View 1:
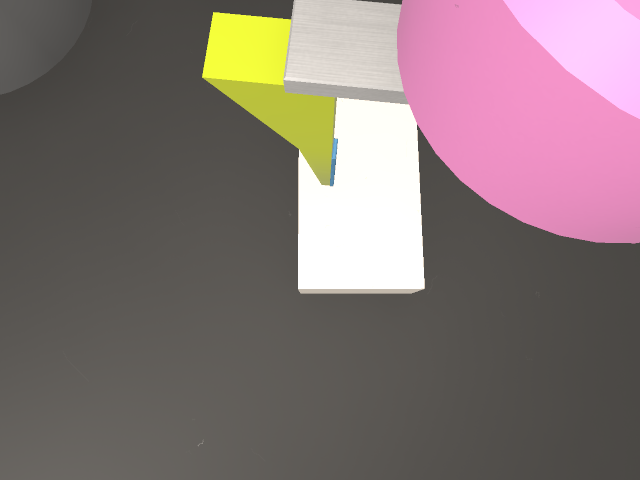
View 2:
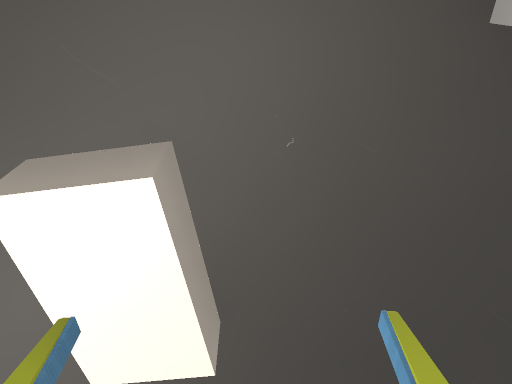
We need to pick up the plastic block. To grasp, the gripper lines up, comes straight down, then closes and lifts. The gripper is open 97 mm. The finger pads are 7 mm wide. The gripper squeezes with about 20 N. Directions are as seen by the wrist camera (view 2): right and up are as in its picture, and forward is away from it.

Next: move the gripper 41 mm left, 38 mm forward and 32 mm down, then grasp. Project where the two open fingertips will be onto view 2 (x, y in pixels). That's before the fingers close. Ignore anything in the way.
(29, 365) and (254, 360)

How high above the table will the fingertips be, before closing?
15 mm

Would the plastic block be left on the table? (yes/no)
yes
